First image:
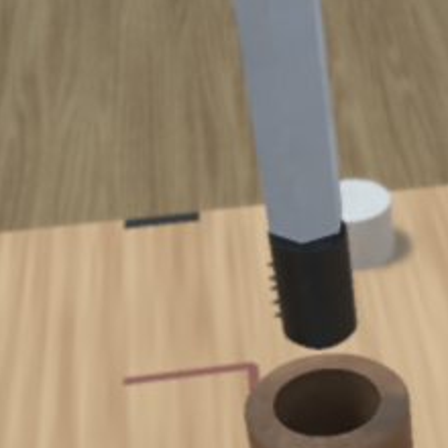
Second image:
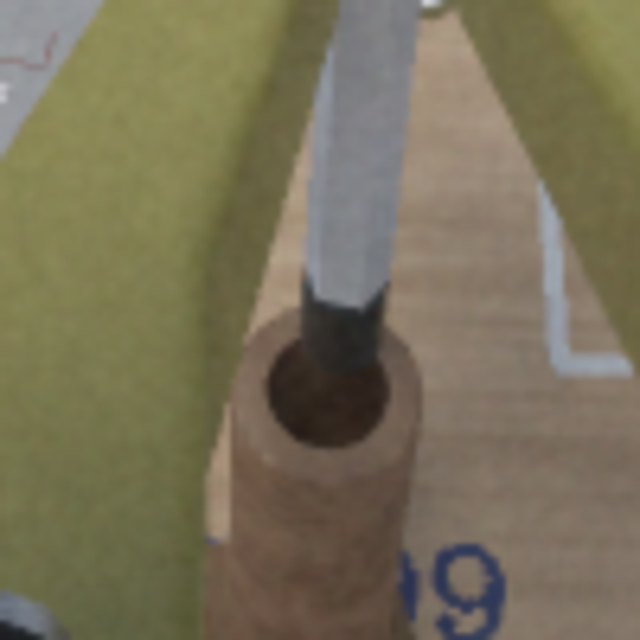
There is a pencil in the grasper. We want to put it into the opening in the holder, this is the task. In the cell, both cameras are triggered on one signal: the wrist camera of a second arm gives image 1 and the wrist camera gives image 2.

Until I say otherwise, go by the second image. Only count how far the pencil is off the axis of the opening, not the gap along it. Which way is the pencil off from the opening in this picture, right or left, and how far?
Right, 1 mm
